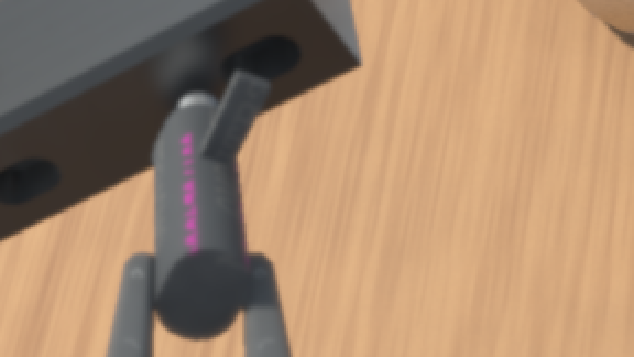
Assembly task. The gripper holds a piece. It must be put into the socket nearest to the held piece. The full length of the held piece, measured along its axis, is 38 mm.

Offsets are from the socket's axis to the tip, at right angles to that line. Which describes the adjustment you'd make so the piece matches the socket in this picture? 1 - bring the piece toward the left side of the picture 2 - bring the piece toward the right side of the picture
2
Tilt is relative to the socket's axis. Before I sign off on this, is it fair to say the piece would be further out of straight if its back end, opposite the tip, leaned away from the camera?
No
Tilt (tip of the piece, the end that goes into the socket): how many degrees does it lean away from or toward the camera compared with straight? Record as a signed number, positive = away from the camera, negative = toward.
17°
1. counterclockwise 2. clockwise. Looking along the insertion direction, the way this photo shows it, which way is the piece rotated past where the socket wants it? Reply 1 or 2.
1
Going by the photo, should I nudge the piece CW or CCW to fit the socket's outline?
Nudge it 34° CW.
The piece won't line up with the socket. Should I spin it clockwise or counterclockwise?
Spin it 34° clockwise.
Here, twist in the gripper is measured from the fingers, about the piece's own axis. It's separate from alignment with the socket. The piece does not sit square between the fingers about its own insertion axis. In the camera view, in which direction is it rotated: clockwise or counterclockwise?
Clockwise
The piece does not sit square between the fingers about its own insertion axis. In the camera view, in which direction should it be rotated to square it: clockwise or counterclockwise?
Counterclockwise
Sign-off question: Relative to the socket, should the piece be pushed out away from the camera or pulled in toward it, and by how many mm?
In toward the camera, 6.4 mm
